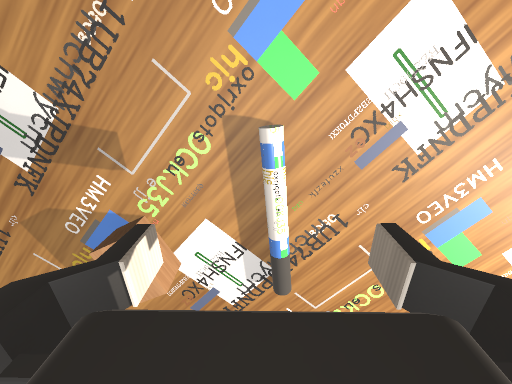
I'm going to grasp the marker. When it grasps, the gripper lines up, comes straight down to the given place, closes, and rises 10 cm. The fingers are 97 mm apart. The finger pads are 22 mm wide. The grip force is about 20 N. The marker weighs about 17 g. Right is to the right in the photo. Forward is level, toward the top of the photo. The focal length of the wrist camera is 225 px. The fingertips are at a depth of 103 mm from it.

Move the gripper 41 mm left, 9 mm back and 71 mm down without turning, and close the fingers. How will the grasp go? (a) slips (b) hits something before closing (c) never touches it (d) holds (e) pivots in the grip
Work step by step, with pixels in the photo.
Open fingertips: [148, 196] and [273, 195]
Their height above the table: 2 mm
Way in: a finger hits the marker at [275, 189].
Answer: b

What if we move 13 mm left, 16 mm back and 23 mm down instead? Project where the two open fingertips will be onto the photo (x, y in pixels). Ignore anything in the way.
[158, 241] and [325, 241]

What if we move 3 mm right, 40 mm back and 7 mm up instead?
[172, 317] and [367, 320]

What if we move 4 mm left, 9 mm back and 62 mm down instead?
[191, 202] and [324, 202]
